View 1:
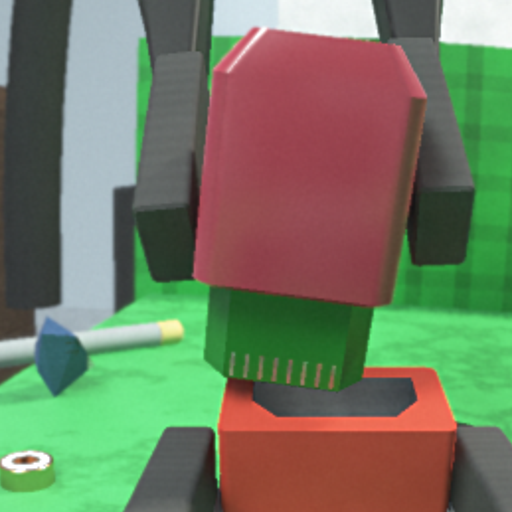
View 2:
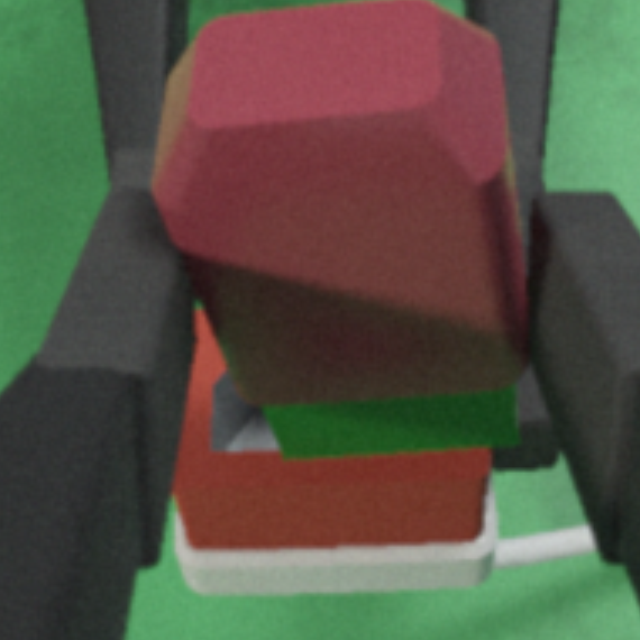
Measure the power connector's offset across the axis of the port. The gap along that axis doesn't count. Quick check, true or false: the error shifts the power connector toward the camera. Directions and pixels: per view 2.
True
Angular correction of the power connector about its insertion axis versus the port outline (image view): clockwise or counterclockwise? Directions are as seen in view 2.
counterclockwise
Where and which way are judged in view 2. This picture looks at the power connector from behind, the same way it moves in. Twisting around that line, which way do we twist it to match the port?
Counterclockwise.
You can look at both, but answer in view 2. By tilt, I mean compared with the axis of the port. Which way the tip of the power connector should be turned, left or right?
It should be turned to the left.
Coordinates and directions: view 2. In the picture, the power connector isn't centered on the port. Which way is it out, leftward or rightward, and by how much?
Rightward, 7.5 mm
